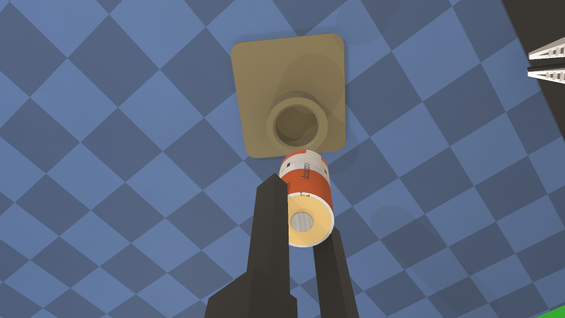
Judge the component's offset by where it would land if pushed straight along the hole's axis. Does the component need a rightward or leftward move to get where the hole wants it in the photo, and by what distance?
Leftward, 1.4 mm
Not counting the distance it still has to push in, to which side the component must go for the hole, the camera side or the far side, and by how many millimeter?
To the camera side, 17.1 mm.
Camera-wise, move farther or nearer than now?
Nearer
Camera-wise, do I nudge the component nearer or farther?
nearer
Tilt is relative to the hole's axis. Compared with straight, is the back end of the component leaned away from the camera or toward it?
Toward the camera
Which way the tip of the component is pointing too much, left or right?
It points too much to the right.
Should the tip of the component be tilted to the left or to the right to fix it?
The tip should be tilted to the left.
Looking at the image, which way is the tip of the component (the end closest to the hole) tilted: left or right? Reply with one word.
right
